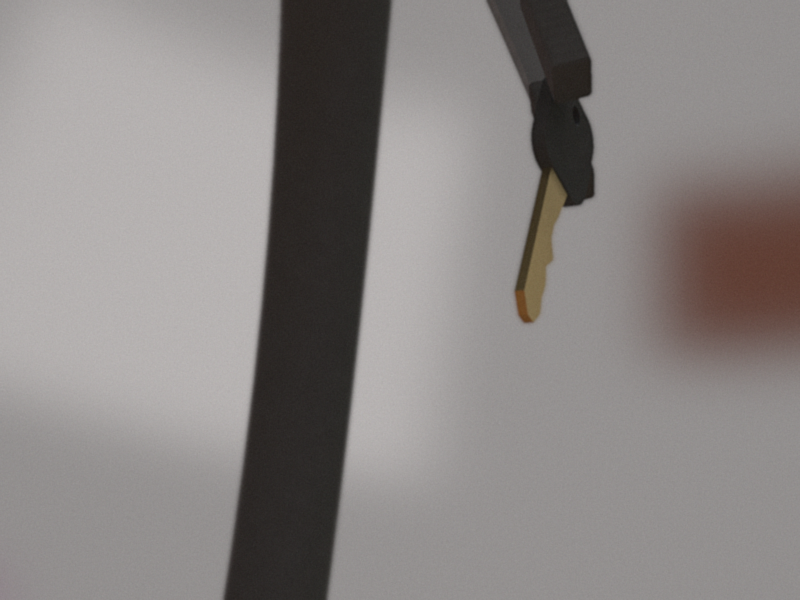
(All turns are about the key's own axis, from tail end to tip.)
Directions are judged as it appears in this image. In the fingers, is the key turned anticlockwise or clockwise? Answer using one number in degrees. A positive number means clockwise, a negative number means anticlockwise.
-18
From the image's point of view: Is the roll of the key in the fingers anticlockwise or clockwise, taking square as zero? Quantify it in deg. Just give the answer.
anticlockwise, 18 deg
